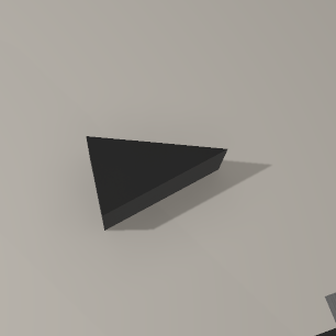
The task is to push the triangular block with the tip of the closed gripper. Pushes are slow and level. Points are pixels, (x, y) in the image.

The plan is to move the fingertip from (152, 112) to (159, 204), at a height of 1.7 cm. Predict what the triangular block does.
It slides, and turns clockwise by about 50° (seen from above).
